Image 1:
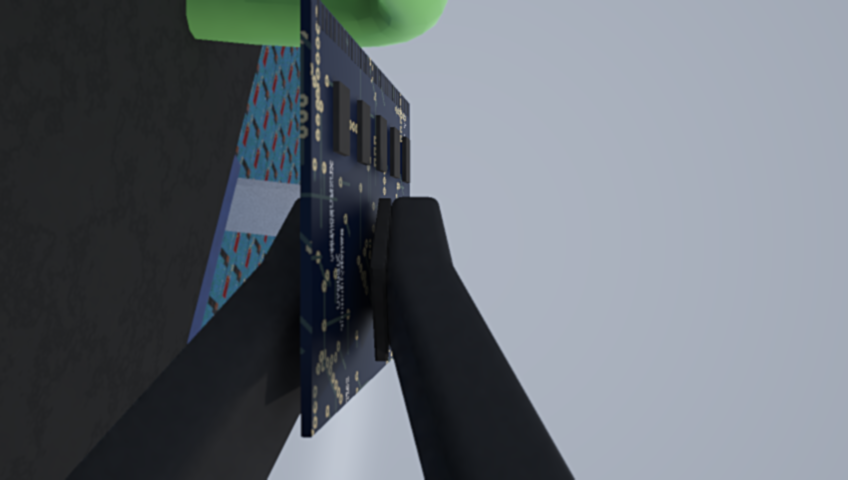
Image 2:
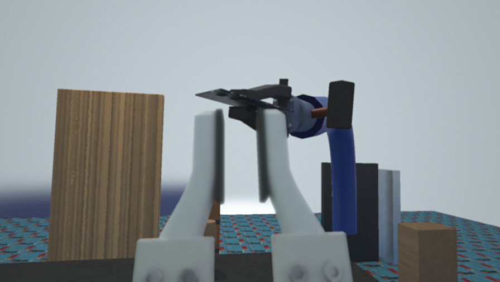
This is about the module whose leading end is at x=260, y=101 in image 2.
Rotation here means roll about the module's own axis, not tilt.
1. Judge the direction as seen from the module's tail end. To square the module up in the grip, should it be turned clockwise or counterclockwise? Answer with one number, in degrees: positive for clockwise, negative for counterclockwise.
9
